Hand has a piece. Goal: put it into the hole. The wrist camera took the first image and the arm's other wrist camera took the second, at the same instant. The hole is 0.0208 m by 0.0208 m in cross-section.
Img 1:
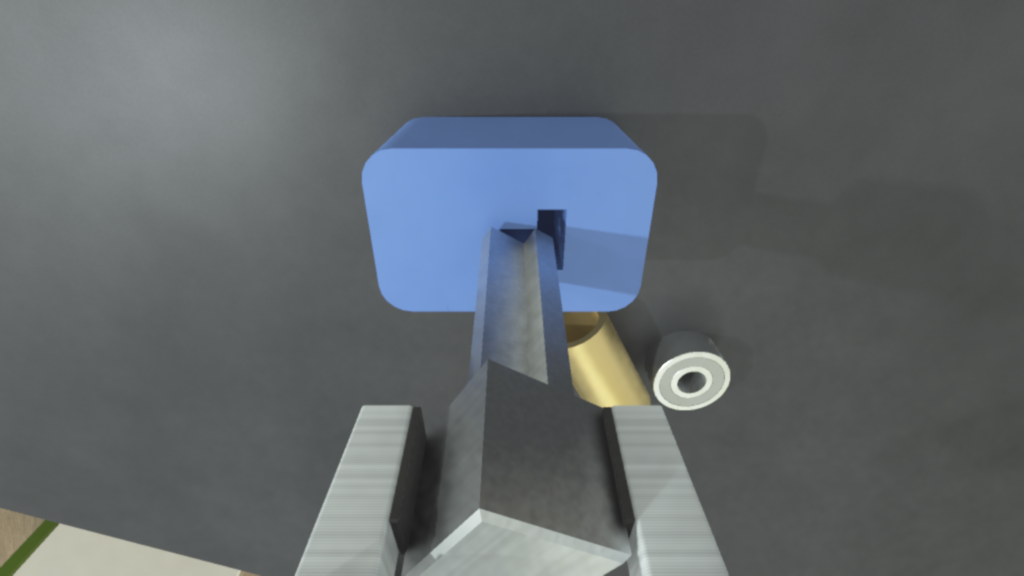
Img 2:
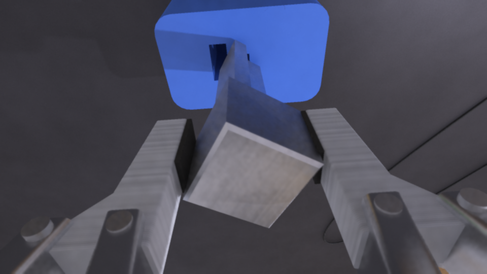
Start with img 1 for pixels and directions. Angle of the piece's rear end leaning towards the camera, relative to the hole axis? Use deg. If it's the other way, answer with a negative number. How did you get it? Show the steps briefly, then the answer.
If it were straight, the piece would be seen about 25° from end-on
It's seen about 32° from end-on
Its rear end leans 32 - 25 = 7° further from the camera, so its tip points nearer to the camera
Answer: -7
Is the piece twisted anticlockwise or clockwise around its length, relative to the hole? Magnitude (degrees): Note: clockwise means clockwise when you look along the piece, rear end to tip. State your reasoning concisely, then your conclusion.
Across its tip, its midline runs from [486, 233] to [536, 259]
Matched to the hole, that would run from [482, 246] to [541, 246]
So it's rolled about 31° clockwise
Answer: 31° clockwise
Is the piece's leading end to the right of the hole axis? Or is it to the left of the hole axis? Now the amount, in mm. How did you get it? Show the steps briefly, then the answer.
Tip at [512, 246], hole at [532, 240]
Gap along the axis ≈ 3.3 mm
Pushed straight in, it lands at [512, 242]
Its miss has a component of 20.2 px to the left
Scale that way ≈ 3.14 px/mm
Offset = 20.2 / 3.14 = 6.4 mm
Answer: 6.4 mm left
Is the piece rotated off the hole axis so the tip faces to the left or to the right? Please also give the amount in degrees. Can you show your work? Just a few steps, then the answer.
Tip at [512, 246]
50 mm back along its center line: [512, 363]
If it were straight, that would be at [511, 342]
The difference has a component of 1.0 px to the left
At about 4.5 px/mm, that's 1.0 / 4.5 = 0.2 mm
Its rear end leans asin(0.2 / 50) = 0° that way
Answer: 0°
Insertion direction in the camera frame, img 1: [0.00, -0.50, 0.87]
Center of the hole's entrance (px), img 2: [230, 62]
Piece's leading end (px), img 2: [242, 63]
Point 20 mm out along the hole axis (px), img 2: [230, 79]
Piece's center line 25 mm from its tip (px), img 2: [243, 80]
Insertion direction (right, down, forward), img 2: [-0.03, -0.64, 0.76]
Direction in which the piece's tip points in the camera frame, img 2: [-0.02, -0.55, 0.84]
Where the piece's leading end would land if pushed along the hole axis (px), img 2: [242, 60]
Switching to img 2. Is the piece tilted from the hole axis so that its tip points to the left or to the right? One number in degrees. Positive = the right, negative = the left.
0
